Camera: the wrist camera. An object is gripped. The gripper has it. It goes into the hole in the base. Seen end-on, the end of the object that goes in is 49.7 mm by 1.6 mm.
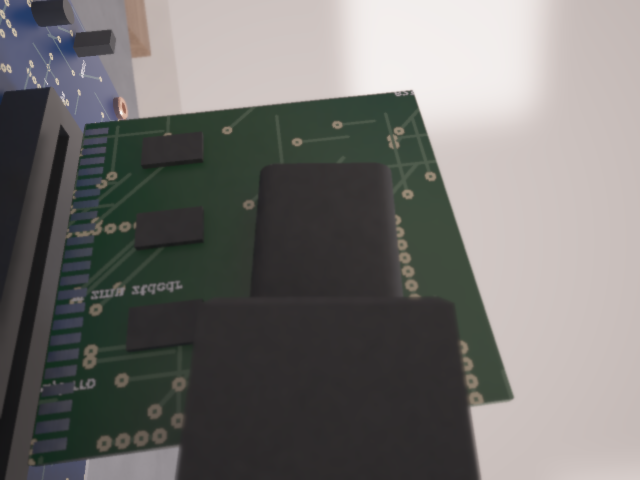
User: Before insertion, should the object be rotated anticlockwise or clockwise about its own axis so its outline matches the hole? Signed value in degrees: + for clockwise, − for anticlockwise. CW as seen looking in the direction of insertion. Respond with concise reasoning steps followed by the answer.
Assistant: Across its leading end, its midline runs from (31, 461) to (85, 129)
Matched to the hole, that would run from (31, 461) to (85, 129)
So it's rolled about 0°
So: 0

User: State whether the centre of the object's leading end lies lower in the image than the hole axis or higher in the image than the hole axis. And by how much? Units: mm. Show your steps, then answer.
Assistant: Leading end at (63, 263), hole at (37, 270)
Gap along the axis ≈ 3.4 mm
Pushed straight in, it lands at (37, 266)
Its miss has a component of 4.2 px toward the top of the picture
Scale that way ≈ 7.45 px/mm
Offset = 4.2 / 7.45 = 0.6 mm
So: 0.6 mm higher

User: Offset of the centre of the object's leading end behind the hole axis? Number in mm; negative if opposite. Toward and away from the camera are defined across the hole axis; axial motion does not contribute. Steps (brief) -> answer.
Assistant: Leading end at (63, 263), hole at (37, 270)
Gap along the axis ≈ 3.4 mm
Pushed straight in, it lands at (37, 266)
Its miss has a component of 0.8 px away from the viewer
Scale that way ≈ 4.16 px/mm
Offset = 0.8 / 4.16 = 0.2 mm
So: 0.2

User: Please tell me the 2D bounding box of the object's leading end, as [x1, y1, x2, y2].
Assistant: [27, 126, 88, 461]

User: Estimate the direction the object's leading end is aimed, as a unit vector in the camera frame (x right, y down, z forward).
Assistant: [-0.99, 0.12, -0.05]

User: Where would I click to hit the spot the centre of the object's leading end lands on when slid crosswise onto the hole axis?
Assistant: (63, 267)

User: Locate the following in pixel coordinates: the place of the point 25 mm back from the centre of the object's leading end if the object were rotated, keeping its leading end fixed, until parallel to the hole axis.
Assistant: (249, 241)

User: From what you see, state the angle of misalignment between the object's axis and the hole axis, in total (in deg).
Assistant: 0

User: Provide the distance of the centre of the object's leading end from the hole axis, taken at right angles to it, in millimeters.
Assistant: 0.6
